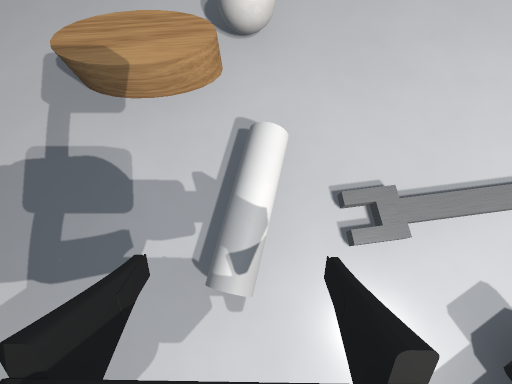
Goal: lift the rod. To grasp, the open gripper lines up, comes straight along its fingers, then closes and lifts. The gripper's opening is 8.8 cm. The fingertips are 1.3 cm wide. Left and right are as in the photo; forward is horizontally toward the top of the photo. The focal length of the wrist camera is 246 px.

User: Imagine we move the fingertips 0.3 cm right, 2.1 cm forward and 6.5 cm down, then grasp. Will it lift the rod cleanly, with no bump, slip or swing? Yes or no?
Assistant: Yes

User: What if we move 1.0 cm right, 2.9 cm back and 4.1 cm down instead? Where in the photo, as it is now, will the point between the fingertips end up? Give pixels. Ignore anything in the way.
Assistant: (256, 316)

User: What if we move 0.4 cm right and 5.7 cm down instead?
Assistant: (248, 267)

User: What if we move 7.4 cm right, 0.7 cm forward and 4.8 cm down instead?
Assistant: (348, 256)

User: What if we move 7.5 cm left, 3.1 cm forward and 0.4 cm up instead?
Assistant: (93, 203)
